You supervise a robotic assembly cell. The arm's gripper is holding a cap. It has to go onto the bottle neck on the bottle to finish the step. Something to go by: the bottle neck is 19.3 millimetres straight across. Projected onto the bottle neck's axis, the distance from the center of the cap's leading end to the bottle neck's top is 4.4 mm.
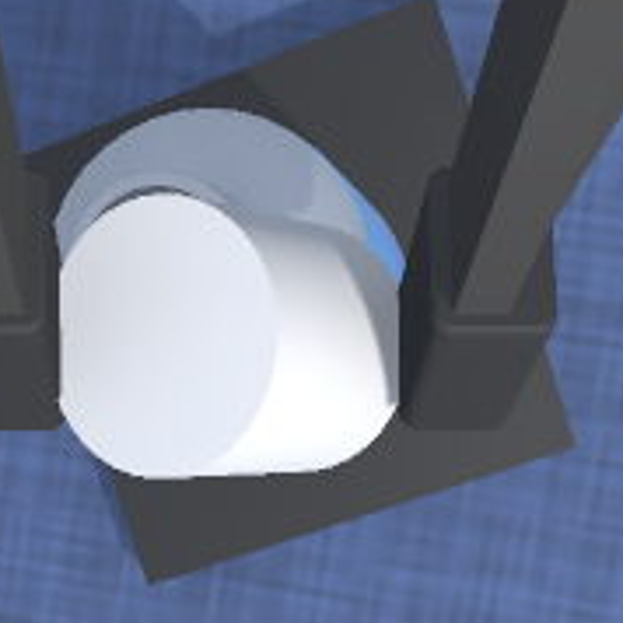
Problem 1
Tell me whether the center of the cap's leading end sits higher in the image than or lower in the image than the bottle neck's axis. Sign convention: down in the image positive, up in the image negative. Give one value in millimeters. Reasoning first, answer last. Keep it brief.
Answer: Leading end at (301, 349), bottle neck at (156, 266)
Gap along the axis ≈ 4.4 mm
Pushed straight on, it lands at (307, 349)
Its miss has a component of 84.5 px down in the image
Scale that way ≈ 10.19 px/mm
Offset = 84.5 / 10.19 = 8.3 mm
So: 8.3
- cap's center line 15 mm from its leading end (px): (218, 342)
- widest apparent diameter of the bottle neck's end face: 196 px
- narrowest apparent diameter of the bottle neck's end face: 185 px
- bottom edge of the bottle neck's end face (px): (157, 363)
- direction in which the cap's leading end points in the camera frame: [0.54, -0.11, 0.83]
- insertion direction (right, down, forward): [0.20, -0.15, 0.97]
